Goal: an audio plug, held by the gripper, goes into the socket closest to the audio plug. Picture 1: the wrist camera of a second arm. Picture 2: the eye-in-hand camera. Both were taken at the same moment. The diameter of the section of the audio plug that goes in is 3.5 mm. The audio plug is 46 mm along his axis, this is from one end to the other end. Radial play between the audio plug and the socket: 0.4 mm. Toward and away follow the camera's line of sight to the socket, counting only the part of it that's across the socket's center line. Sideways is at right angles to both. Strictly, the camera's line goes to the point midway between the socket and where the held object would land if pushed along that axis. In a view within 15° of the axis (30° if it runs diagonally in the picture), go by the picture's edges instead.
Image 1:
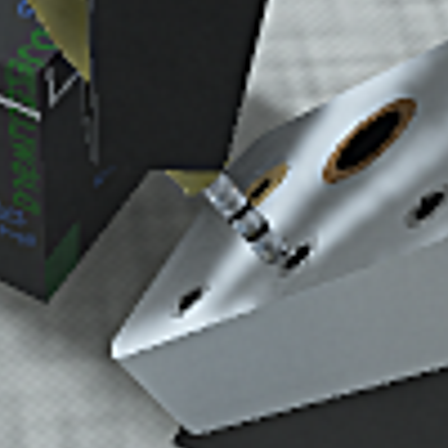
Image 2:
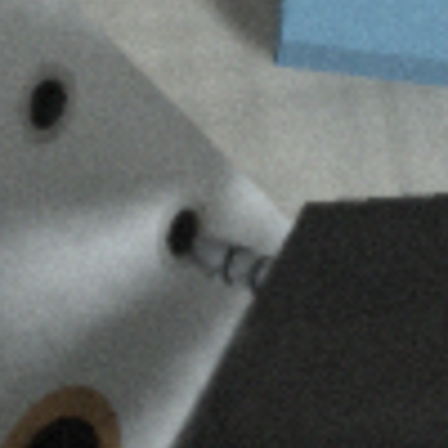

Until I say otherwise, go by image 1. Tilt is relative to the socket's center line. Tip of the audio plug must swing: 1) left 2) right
2
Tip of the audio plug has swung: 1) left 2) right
1
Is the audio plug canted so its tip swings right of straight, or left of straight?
Left
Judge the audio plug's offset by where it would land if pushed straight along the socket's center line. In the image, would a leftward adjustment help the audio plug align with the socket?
No
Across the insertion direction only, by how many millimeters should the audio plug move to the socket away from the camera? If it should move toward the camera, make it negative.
-2.3 mm
